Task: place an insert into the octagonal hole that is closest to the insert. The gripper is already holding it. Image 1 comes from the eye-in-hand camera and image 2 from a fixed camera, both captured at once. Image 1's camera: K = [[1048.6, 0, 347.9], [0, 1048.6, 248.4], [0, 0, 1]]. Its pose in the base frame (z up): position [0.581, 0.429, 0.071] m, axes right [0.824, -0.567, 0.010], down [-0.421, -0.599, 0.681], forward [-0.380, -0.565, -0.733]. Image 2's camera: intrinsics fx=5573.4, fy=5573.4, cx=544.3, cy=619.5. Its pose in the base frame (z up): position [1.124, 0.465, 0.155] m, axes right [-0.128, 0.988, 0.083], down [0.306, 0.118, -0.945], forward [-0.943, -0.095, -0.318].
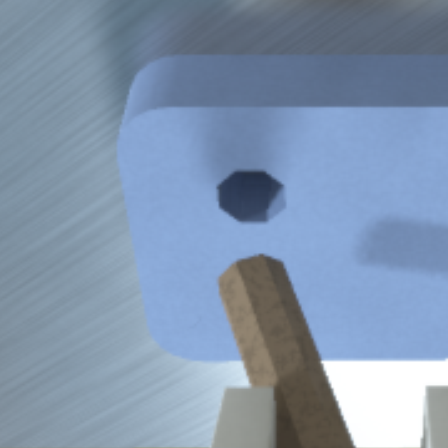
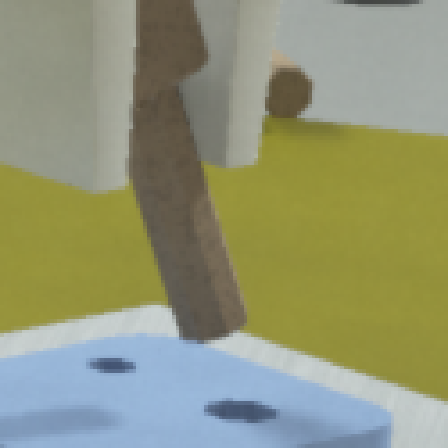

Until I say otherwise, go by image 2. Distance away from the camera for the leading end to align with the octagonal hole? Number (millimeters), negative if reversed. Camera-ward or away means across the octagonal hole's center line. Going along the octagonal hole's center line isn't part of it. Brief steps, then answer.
Image 2: leading end at (215, 328), octagonal hole at (241, 411)
Image 1: leading end at (250, 275), octagonal hole at (251, 197)
Let g be the gap along the axis, d the offset away from image 2's camera, and s the offset to the right in image 2
s ≈ -3.6 mm
In image 2 it looks 9.2 mm out along the axis: 0.96 g + 0.29 d = 9.2
In image 1 it looks 0.6 mm across the axis (right is positive): -0.62 d - 0.78 s = 0.6
Solving: g = 8.5 mm, d = 3.6 mm
Answer: -3.6

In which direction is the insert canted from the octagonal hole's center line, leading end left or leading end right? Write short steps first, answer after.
Leading end at (215, 328)
30 mm back along its center line: (140, 89)
If it were straight, that would be at (232, 70)
The difference has a component of 90.4 px left
At about 9.0 px/mm, that's 90.4 / 9.0 = 10.0 mm
Its rear end leans asin(10.0 / 30) = 19° that way, so its leading end points right
Answer: right

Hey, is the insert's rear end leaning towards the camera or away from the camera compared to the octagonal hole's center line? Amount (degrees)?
towards, 8 degrees
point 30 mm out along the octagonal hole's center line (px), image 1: (234, 390)
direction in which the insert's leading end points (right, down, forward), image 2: [0.25, 0.86, 0.44]
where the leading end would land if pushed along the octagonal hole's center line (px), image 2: (210, 400)
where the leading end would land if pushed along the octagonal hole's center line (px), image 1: (254, 227)

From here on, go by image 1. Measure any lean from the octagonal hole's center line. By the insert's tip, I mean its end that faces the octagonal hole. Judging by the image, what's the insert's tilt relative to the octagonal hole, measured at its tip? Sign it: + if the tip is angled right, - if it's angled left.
-20°

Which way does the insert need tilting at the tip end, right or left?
Right
